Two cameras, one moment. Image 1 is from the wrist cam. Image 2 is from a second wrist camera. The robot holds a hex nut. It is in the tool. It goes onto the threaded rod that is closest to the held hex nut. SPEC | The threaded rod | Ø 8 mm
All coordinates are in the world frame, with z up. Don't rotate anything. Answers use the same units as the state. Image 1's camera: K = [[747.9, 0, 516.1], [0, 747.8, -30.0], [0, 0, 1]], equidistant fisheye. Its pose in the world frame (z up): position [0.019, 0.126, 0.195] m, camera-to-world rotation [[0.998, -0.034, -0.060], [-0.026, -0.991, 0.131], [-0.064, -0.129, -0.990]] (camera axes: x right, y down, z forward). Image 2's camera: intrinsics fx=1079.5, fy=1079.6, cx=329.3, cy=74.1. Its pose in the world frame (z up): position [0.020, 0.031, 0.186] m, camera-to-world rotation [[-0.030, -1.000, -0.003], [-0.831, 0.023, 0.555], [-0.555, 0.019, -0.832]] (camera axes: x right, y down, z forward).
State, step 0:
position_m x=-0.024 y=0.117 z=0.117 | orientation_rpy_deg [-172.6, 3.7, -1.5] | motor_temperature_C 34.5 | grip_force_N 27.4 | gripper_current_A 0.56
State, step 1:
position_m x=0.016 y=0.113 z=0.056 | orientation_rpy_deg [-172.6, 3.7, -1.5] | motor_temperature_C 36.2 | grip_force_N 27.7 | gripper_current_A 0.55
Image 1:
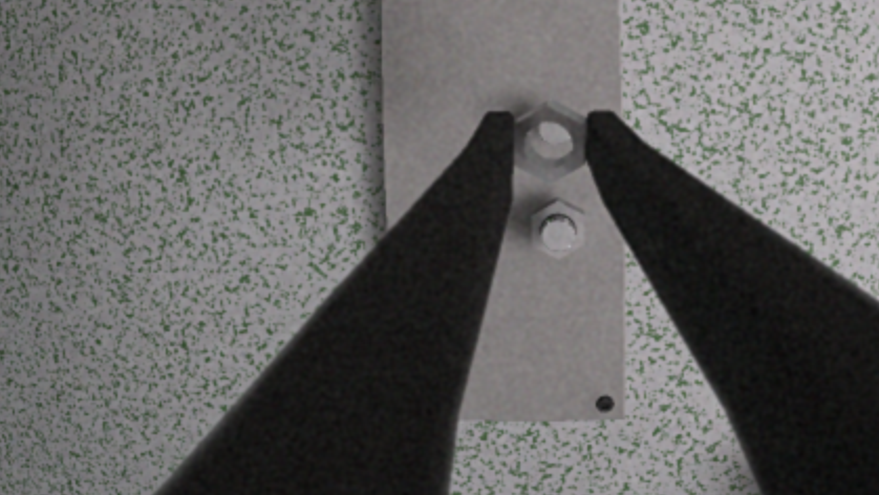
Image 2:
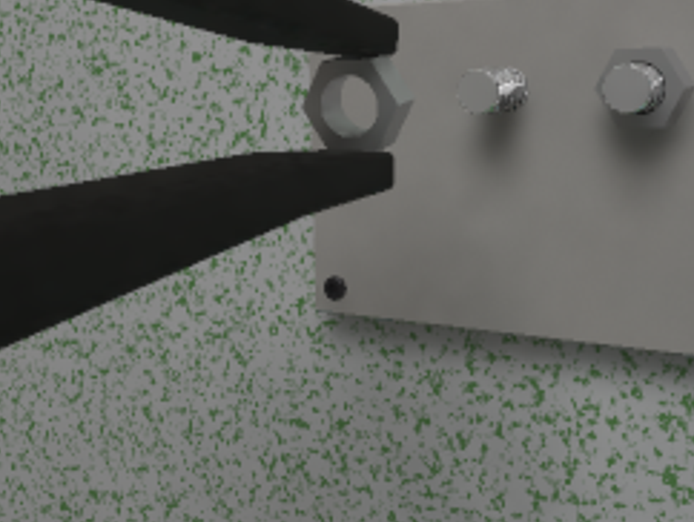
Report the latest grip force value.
27.7 N

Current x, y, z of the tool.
x=0.016 y=0.113 z=0.056
